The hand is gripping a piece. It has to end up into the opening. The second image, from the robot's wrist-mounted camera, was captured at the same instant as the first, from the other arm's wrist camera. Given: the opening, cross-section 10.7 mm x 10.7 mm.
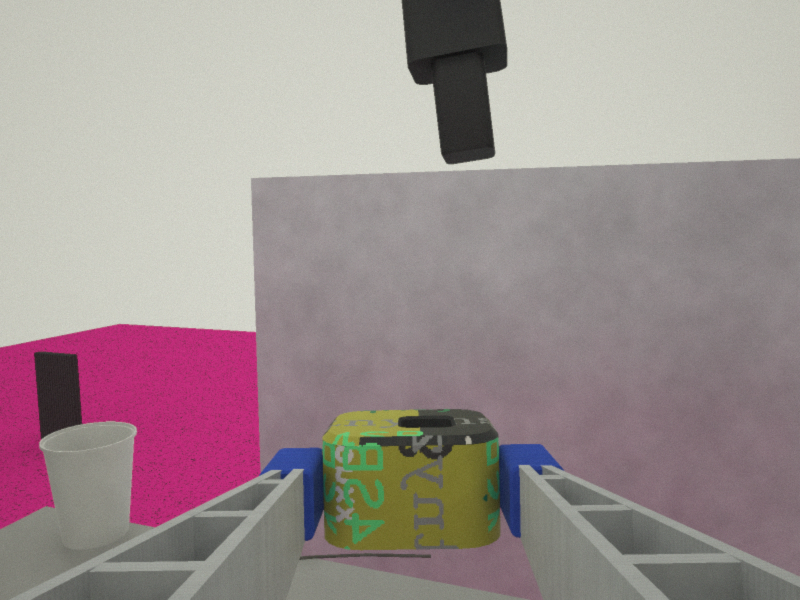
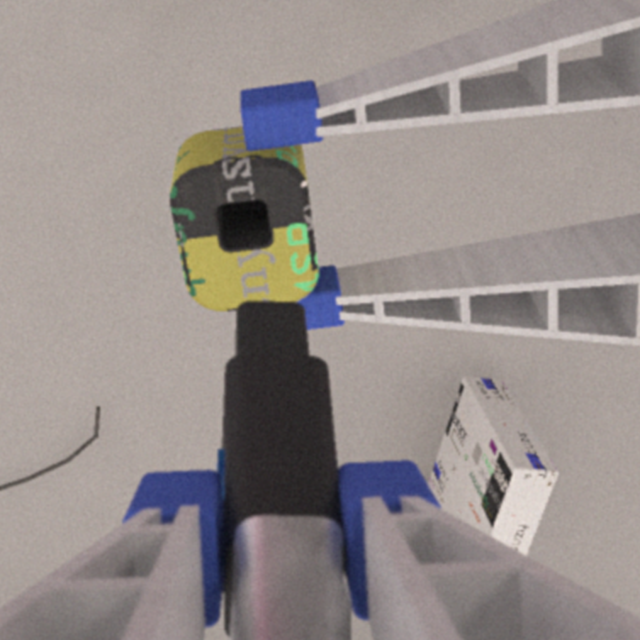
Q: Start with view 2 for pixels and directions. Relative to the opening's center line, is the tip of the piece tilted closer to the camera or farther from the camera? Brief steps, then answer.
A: If it were straight, the piece would be seen about 33° from end-on
It's seen about 38° from end-on
Its rear end leans 38 - 33 = 5° farther from the camera, so its tip points closer to the camera
=> Closer

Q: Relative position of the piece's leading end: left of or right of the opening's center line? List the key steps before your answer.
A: Tip at (269, 326), opening at (244, 226)
Gap along the axis ≈ 54.5 mm
Pushed straight in, it lands at (264, 181)
Its miss has a component of 20.8 px right
Scale that way ≈ 4.84 px/mm
Offset = 20.8 / 4.84 = 4.3 mm
=> Right

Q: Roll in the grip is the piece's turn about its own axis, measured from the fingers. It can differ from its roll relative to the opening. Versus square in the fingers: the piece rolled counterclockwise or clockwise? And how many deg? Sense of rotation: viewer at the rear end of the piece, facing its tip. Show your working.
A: Across its tip, its midline runs from (237, 325) to (301, 327)
Square in the fingers, that would run from (237, 328) to (302, 325)
So it's rolled about 6° clockwise
=> 6 degrees clockwise

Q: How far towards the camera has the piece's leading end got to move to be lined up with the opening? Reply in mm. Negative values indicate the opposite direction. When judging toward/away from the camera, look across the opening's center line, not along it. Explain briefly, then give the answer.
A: View 2: tip at (269, 326), opening at (244, 226)
View 1: tip at (469, 156), opening at (426, 421)
Let g be the gap along the axis, d the offset away from view 2's camera, and s the offset to the right in view 2
s ≈ 4.3 mm
In view 2 it looks 15.6 mm out along the axis: 0.45 g + 0.89 d - 0.02 s = 15.6
In view 1 it looks 52.3 mm out along the axis: 0.98 g + 0.02 d - 0.2 s = 52.3
Solving: g = 54.4 mm, d = -9.9 mm
=> -9.9

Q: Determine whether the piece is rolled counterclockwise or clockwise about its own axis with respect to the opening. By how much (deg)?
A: 10 degrees clockwise

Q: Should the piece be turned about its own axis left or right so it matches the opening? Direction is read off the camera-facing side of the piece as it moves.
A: Left
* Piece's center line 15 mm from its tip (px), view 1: (460, 82)
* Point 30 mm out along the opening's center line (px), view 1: (423, 279)
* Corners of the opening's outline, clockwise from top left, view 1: (401, 416), (449, 415), (453, 426), (400, 427)
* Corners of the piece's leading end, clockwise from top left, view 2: (238, 299), (304, 301), (299, 352), (236, 351)
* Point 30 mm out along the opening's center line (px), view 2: (243, 300)
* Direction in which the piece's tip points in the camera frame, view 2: [-0.01, -0.53, 0.85]
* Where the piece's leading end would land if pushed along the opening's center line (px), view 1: (474, 426)
